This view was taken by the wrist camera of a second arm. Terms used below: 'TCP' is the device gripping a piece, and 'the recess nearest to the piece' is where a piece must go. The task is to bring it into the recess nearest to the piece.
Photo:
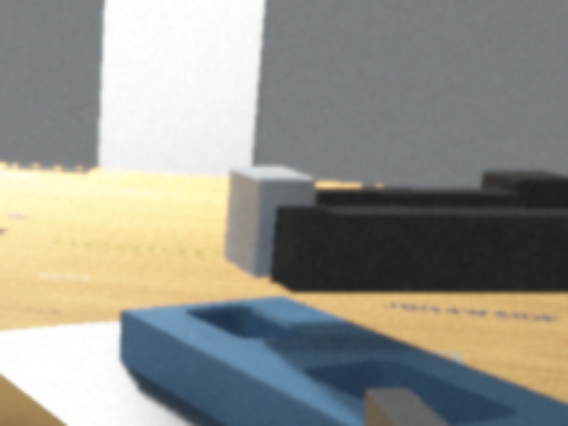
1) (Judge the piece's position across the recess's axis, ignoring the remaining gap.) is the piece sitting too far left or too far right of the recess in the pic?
too far right
